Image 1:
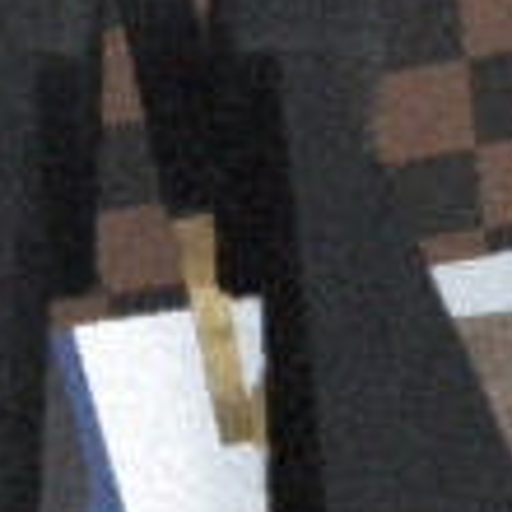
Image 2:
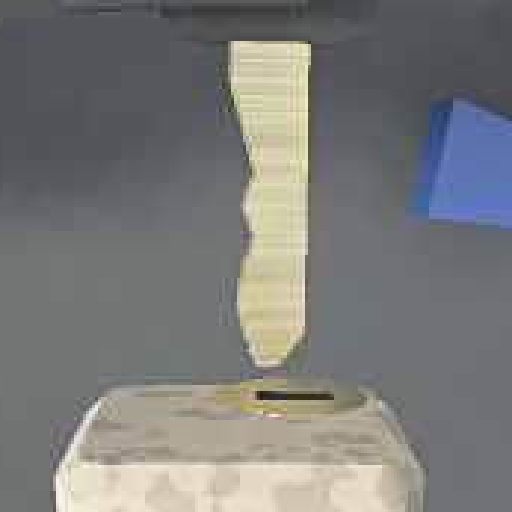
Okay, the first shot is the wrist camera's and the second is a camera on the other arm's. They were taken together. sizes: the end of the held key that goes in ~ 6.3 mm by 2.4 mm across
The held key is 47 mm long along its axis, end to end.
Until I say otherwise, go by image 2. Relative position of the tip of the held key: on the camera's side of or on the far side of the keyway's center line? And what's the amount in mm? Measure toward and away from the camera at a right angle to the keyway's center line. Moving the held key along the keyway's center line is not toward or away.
6.7 mm to the far side

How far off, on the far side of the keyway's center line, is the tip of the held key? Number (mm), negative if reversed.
6.7

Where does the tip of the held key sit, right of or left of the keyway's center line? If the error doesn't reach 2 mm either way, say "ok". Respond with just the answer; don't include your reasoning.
Left

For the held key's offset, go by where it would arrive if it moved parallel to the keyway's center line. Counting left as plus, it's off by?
2.5 mm

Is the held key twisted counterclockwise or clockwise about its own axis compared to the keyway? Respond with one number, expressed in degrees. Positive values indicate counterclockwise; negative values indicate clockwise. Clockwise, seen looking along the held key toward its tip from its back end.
9

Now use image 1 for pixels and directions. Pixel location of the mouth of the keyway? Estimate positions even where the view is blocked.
(329,408)

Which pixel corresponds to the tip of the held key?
(235,434)

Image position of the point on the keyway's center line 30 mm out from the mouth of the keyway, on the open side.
(290,103)

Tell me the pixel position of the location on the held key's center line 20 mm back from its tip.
(199,246)

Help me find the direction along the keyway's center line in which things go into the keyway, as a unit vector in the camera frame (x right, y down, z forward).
[0.16, 0.79, 0.60]

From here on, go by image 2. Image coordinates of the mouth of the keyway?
(294,395)

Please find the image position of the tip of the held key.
(265,363)

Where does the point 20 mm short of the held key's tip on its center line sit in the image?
(267,143)

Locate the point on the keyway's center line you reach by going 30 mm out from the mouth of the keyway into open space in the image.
(299,38)

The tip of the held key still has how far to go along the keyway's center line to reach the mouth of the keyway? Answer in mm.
1.1 mm

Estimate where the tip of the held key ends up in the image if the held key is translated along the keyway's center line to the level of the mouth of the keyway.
(265,375)

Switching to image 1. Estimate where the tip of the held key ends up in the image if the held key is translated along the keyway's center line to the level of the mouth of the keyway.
(237,443)

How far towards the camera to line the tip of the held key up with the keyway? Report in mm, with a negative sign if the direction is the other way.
-1.7

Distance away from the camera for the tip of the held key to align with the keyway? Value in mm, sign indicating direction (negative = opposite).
1.7
